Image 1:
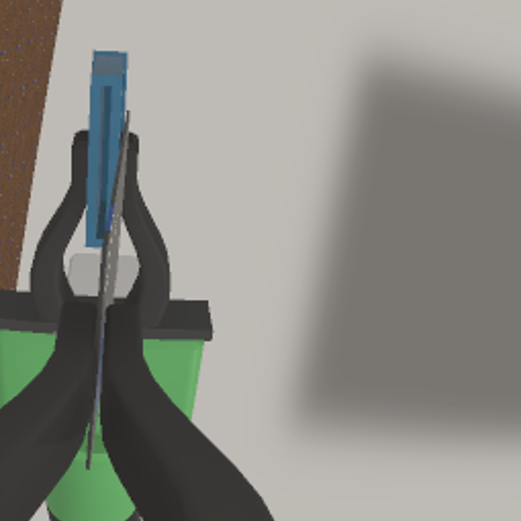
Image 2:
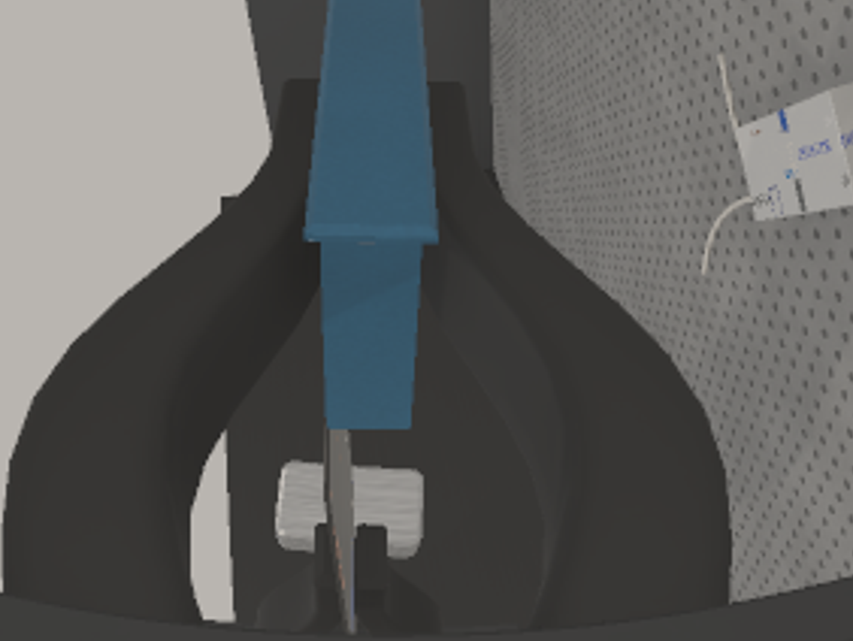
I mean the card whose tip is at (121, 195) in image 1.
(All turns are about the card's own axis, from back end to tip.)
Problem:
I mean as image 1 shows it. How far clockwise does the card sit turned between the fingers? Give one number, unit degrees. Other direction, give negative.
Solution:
1

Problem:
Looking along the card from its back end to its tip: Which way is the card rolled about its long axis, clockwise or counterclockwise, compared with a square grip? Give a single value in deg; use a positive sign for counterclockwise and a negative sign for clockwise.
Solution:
-1
